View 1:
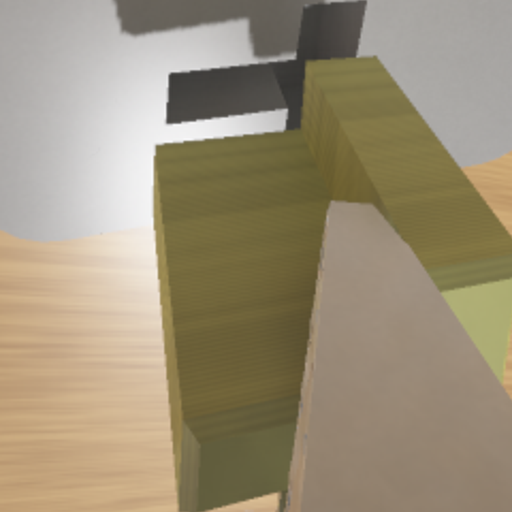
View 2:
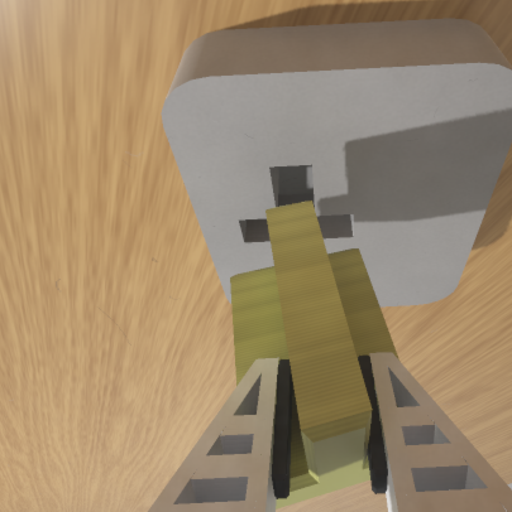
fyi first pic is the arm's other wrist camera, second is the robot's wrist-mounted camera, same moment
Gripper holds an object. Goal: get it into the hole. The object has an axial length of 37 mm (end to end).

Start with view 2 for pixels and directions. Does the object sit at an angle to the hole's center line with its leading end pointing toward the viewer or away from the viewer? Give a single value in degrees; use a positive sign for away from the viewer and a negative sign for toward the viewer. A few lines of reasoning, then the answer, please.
If it were straight, the object would be seen about 58° from end-on
It's seen about 54° from end-on
Its tail end leans 58 - 54 = 4° toward the viewer, so its leading end points away from the viewer
So: 4
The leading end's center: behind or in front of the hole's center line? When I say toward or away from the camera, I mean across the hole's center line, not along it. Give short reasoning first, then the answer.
View 2: leading end at (293, 245), hole at (295, 206)
View 1: leading end at (262, 157), hole at (264, 87)
Let g be the gap along the axis, d the offset away from view 2's camera, and s the offset to the right in view 2
s ≈ -0.3 mm
In view 2 it looks 8.0 mm out along the axis: 0.8 g + 0.6 d = 8.0
In view 1 it looks -3.3 mm across the axis (right is positive): 0.9 d + 0.43 s = -3.3
Solving: g = 12.6 mm, d = -3.5 mm
So: in front
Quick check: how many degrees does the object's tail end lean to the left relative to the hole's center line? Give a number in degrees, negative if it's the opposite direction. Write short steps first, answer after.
Leading end at (293, 245)
30 mm back along its center line: (328, 410)
If it were straight, that would be at (292, 419)
The difference has a component of 35.8 px to the right
At about 6.56 px/mm, that's 35.8 / 6.56 = 5.5 mm
Its tail end leans asin(5.5 / 30) = 11° that way, so its leading end points to the left
So: -11
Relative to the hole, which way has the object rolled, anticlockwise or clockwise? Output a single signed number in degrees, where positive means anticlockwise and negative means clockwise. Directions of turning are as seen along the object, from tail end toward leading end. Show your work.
Across its leading end, its midline runs from (231, 258) to (352, 232)
Matched to the hole, that would run from (231, 258) to (352, 232)
So it's rolled about 0°
So: 0
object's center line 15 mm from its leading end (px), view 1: (291, 242)
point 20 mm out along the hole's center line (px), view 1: (305, 198)
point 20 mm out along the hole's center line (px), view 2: (295, 287)
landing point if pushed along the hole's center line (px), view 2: (293, 197)
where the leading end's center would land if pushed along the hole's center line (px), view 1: (241, 91)
